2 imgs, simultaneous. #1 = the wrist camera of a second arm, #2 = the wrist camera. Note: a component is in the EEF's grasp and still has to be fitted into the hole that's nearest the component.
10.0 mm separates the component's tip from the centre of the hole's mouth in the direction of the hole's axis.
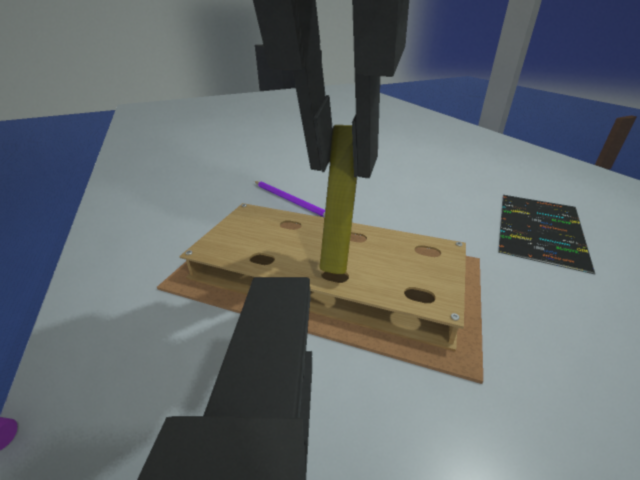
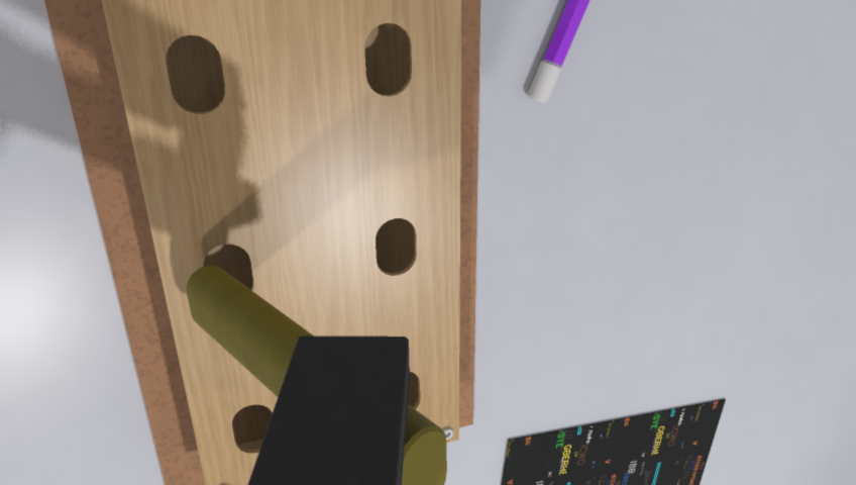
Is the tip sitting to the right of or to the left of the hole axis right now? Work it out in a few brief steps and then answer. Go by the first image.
Tip at (332, 270), hole at (335, 275)
Gap along the axis ≈ 10.0 mm
Pushed straight in, it lands at (332, 281)
Its miss has a component of 2.2 px to the left
Scale that way ≈ 1.38 px/mm
Offset = 2.2 / 1.38 = 1.6 mm
Answer: Left
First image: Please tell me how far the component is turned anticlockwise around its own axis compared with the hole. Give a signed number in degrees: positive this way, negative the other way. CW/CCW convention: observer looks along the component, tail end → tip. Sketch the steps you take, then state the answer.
Across its tip, its midline runs from (320, 268) to (345, 272)
Matched to the hole, that would run from (320, 268) to (345, 272)
So it's rolled about 0°
Answer: 0
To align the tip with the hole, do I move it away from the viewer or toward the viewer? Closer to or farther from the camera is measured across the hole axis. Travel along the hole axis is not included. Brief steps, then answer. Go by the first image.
The first image: tip at (332, 270), hole at (335, 275)
The second image: tip at (208, 295), hole at (229, 275)
Let g be the gap along the axis, d the offset away from the first image's camera, and s the offset to the right in the first image
s ≈ -1.6 mm
In the first image it looks 3.5 mm out along the axis: 0.76 g + 0.65 d = 3.5
In the second image it looks -6.6 mm across the axis (right is positive): 0.95 d + 0.31 s = -6.6
Solving: g = 10.1 mm, d = -6.4 mm
Answer: Away
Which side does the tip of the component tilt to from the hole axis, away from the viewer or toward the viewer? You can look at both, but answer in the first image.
Toward
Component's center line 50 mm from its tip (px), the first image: (340, 199)
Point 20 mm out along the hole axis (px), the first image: (335, 253)
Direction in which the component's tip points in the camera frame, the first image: [-0.09, 0.97, 0.23]
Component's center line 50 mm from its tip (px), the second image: (297, 368)
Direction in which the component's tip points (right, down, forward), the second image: [-0.66, -0.29, 0.70]
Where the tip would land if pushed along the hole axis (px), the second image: (206, 280)
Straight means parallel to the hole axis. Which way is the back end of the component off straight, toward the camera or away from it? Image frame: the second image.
Toward the camera, by 2°.
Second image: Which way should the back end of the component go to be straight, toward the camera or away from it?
Away from the camera, by 2°.
